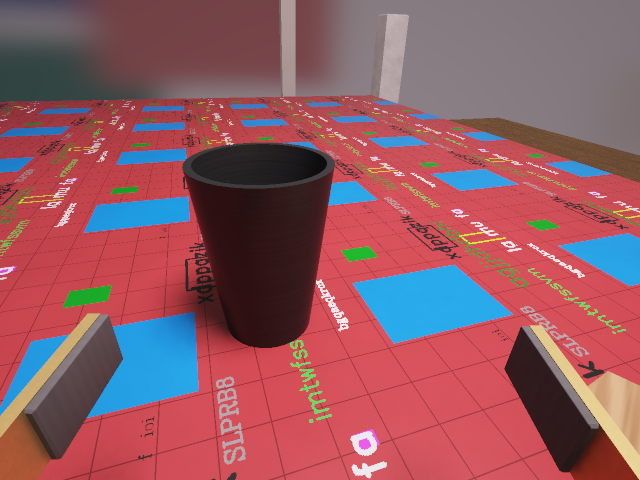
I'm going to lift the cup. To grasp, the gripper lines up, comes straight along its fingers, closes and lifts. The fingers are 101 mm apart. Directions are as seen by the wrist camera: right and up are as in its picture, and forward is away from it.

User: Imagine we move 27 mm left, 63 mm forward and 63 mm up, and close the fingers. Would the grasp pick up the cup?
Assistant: Yes

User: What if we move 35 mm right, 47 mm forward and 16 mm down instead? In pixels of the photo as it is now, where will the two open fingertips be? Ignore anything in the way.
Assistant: (275, 345) and (537, 352)
